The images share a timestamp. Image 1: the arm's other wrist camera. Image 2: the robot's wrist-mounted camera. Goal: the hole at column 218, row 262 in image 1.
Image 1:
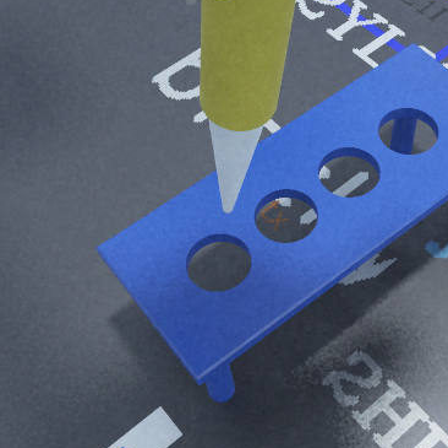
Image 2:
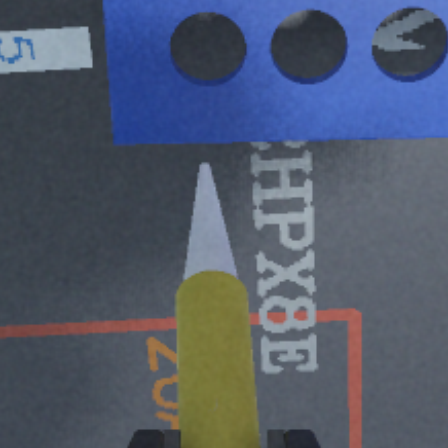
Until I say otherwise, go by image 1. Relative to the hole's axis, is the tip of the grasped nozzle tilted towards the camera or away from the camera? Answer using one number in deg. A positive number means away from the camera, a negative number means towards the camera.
8

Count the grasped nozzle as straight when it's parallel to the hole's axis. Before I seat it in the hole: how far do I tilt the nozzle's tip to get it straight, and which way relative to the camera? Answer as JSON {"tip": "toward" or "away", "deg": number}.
{"tip": "toward", "deg": 8}

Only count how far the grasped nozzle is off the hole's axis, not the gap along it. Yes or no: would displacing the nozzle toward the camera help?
No

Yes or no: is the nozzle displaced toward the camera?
Yes

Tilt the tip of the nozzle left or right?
Right

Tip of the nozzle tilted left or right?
Left

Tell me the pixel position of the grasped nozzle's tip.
(227, 208)

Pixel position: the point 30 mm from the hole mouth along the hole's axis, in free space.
(195, 152)

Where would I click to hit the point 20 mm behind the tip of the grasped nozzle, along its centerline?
(235, 129)

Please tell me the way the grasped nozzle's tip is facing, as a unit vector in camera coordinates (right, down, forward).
[-0.09, 0.45, 0.89]

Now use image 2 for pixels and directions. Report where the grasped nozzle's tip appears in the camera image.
(204, 167)

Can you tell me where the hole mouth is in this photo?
(207, 49)

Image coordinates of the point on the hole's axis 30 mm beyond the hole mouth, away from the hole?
(205, 132)

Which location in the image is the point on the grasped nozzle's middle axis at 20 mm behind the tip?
(209, 264)

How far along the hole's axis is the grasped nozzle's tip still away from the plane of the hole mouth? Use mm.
24.8 mm

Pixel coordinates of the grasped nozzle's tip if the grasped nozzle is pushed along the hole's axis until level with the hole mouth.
(207, 96)

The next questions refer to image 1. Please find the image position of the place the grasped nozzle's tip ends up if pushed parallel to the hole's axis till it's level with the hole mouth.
(242, 292)
